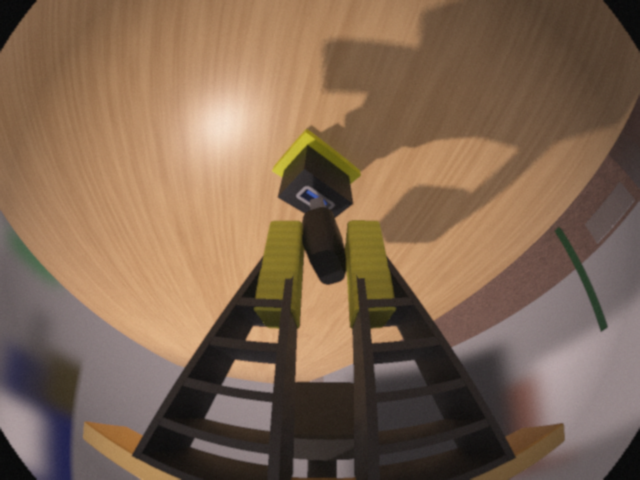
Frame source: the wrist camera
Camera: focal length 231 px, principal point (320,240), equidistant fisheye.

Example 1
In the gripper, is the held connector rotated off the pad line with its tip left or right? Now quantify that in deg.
Left, 4°
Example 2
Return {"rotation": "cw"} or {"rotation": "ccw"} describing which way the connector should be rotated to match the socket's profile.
{"rotation": "ccw"}
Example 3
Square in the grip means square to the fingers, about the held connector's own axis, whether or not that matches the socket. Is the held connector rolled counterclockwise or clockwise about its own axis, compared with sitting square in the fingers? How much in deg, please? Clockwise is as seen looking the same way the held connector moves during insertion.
Counterclockwise, 19°
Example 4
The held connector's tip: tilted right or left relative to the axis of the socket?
Left
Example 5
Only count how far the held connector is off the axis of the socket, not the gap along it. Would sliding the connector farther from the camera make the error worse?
Yes
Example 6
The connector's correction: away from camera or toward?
Toward the camera.
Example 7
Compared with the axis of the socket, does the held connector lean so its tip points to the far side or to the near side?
Far side
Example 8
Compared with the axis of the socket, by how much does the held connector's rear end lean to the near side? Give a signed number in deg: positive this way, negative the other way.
11
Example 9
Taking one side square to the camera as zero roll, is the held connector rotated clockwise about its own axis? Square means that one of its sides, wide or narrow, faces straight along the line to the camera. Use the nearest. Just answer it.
No
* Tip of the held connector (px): (321,211)
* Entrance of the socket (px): (315,200)
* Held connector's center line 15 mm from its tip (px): (324,235)
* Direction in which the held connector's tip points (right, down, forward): [-0.05, -0.62, 0.78]
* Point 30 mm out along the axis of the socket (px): (313,267)
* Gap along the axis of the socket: 4 mm
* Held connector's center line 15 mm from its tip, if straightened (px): (321,242)
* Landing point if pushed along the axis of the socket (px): (321,203)
